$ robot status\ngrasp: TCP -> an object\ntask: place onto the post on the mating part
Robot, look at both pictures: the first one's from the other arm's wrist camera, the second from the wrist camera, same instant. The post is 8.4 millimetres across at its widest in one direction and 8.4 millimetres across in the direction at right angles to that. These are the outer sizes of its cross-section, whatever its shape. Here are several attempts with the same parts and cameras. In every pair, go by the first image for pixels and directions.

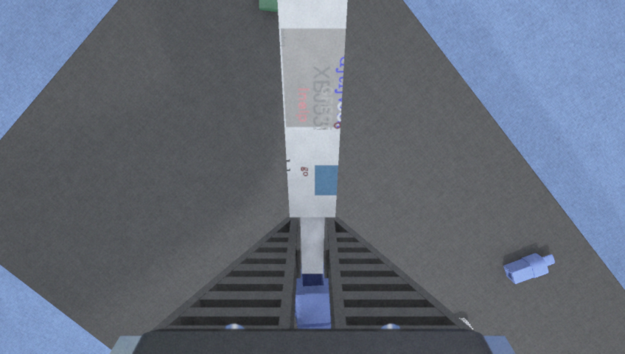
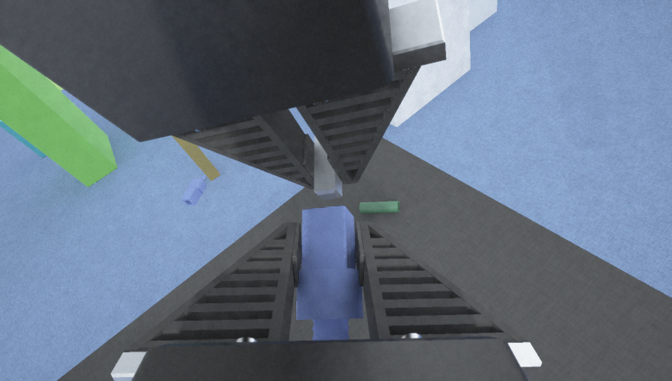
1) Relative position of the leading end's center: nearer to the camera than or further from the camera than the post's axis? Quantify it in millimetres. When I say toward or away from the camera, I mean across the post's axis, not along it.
0 mm
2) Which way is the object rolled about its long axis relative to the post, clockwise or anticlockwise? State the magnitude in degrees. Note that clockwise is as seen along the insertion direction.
Clockwise, 4°
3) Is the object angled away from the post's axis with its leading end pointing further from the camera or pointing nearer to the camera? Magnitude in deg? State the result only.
0°
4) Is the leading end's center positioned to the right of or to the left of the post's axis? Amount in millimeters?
0 mm
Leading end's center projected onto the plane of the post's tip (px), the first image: (312, 266)

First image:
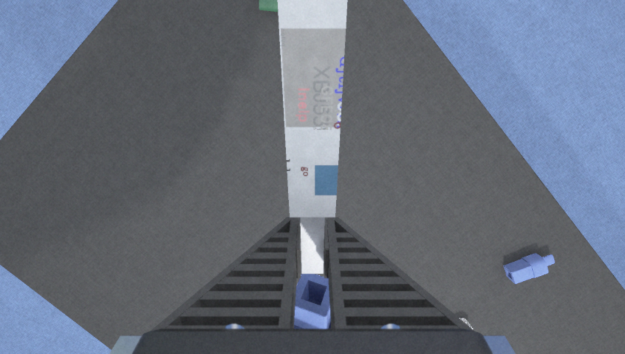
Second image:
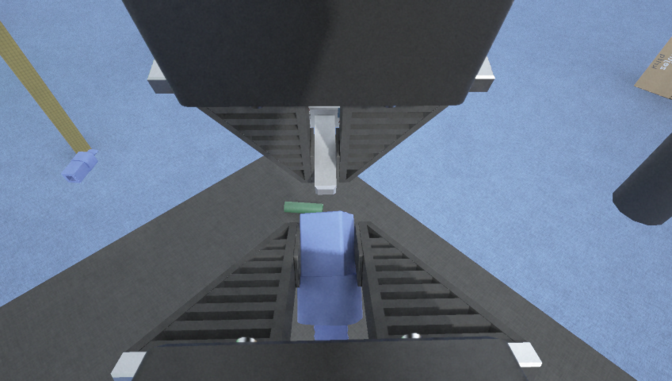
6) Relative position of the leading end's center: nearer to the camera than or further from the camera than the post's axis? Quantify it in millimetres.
Nearer, 5 mm
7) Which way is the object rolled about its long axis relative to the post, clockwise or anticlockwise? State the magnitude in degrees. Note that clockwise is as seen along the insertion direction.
Anticlockwise, 20°
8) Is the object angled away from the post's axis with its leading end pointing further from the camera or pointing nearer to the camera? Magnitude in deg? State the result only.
Nearer, 10°
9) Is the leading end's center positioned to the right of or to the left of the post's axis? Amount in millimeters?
Right, 1 mm
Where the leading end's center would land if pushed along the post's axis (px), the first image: (314, 276)
